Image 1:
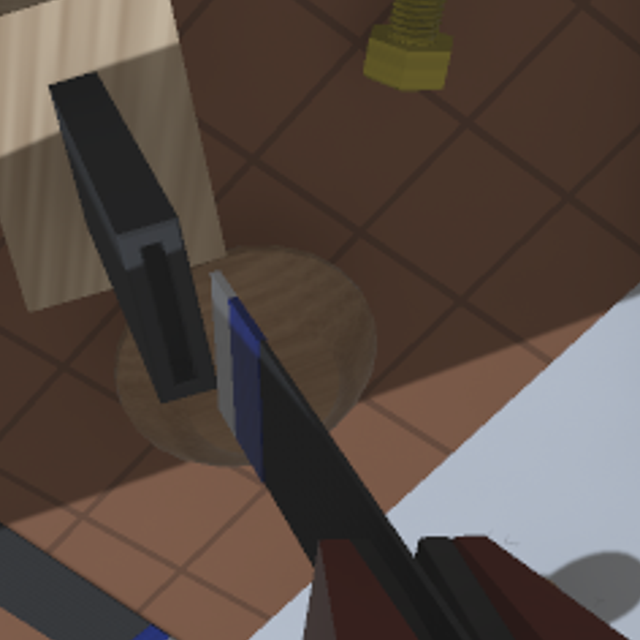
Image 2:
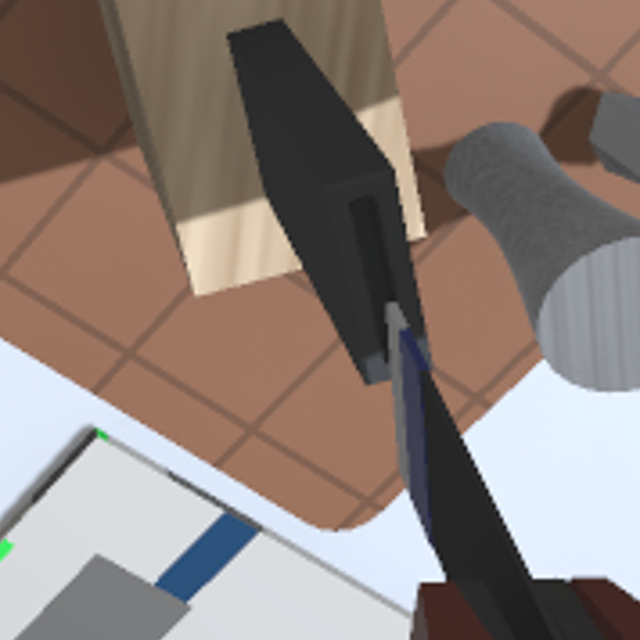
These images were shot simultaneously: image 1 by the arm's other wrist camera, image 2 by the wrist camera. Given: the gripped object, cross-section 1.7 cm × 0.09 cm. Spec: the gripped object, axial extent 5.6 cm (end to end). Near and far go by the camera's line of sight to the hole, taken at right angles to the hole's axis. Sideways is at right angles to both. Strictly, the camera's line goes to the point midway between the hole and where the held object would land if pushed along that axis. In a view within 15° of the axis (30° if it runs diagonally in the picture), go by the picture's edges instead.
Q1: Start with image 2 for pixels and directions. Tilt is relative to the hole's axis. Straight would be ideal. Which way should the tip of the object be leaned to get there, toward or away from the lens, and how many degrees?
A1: Toward the lens, 5°
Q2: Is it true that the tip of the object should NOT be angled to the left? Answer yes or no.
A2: no
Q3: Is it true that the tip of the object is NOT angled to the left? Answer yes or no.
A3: yes
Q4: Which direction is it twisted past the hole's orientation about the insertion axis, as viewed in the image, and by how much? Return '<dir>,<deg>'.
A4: clockwise,7
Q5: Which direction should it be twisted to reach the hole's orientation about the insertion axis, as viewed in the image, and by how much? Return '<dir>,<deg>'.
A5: counterclockwise,7
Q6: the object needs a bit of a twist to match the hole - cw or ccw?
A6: ccw
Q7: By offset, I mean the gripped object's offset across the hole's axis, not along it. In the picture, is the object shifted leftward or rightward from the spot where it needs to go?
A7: It's shifted leftward.
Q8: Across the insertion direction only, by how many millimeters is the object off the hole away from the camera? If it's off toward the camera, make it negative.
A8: +2.7 mm
